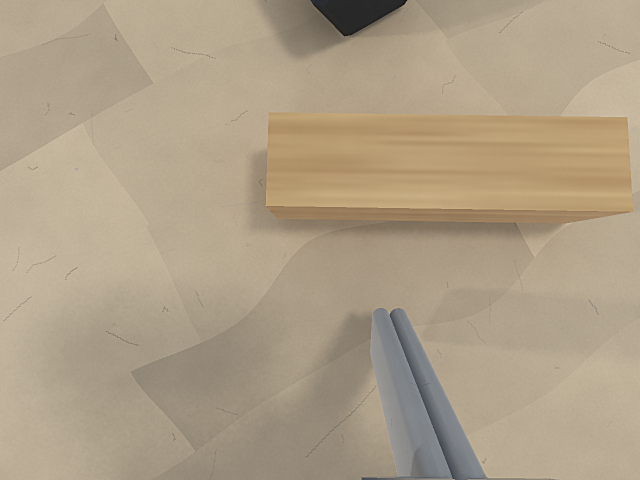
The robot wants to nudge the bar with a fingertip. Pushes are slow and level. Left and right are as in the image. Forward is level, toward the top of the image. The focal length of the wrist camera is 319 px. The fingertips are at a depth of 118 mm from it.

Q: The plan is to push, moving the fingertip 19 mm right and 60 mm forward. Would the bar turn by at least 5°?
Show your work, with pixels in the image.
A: The push goes from (387, 331) to (434, 173).
In the image, it goes mostly up.
The center of mass is at (432, 173).
The push's line passes through the center of mass.
Pushing up, through the center of mass, slides it with almost no turn.
Answer: No
